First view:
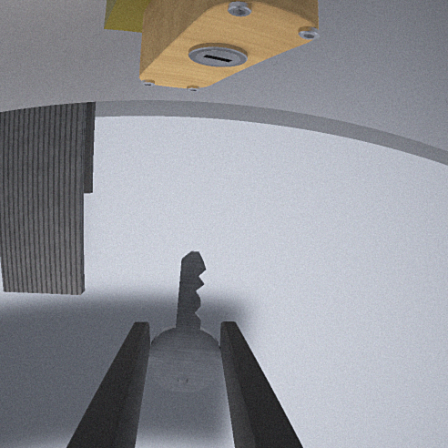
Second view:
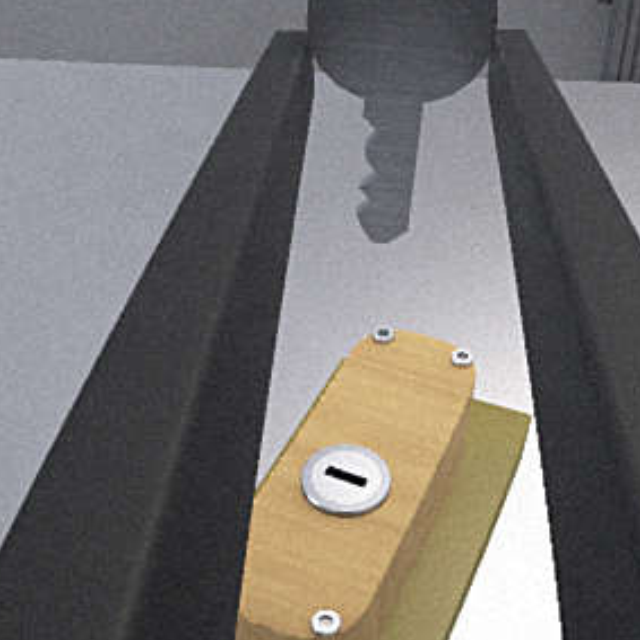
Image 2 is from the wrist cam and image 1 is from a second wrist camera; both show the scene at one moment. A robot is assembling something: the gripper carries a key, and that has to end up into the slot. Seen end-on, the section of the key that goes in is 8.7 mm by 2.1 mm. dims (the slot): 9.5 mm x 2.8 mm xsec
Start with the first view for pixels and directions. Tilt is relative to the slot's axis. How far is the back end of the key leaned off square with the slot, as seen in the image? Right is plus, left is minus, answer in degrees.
-2°
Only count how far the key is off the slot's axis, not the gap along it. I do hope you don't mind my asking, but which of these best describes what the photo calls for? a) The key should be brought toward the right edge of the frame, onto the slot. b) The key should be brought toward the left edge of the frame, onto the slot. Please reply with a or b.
a
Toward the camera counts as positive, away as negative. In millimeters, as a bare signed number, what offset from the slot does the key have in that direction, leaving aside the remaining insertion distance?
2.0
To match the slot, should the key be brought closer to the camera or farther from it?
Farther
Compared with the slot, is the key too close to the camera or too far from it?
Too close
